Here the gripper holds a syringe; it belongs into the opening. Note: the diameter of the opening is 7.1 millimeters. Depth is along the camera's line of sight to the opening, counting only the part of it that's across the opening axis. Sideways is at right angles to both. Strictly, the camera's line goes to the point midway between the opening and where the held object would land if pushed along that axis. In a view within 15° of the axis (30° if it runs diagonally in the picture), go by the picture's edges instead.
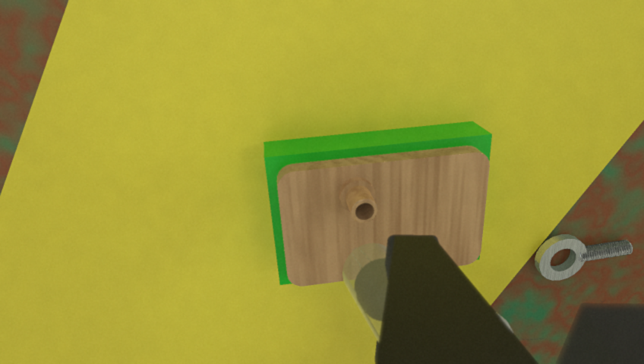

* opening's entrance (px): [364, 211]
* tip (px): [356, 252]
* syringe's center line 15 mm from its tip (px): [371, 271]
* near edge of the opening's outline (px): [361, 203]
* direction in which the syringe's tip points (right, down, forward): [-0.20, -0.21, 0.96]
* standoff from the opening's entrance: 25.8 mm
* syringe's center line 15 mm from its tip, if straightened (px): [367, 281]
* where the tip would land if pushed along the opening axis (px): [342, 213]

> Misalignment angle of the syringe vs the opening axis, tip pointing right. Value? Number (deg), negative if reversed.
-8

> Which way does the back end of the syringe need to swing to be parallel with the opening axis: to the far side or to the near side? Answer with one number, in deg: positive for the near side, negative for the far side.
-9

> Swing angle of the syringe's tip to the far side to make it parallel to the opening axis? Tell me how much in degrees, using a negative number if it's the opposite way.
-9
